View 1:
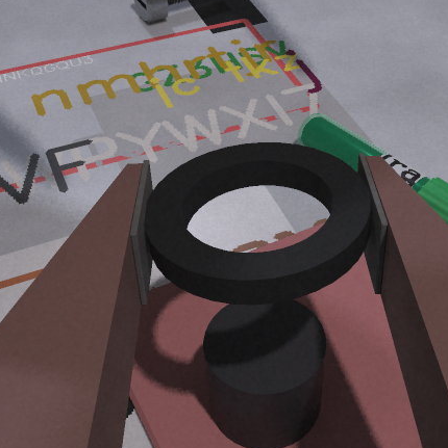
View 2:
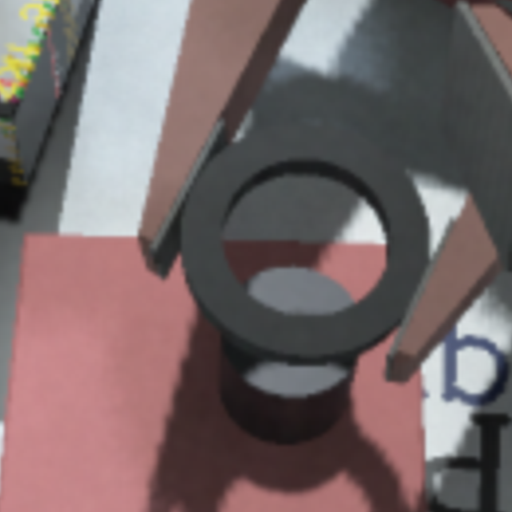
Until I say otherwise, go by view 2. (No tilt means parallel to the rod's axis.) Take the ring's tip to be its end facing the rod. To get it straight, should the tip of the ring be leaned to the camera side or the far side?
Lean it 7° to the camera side.
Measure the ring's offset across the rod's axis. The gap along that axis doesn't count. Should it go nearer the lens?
No
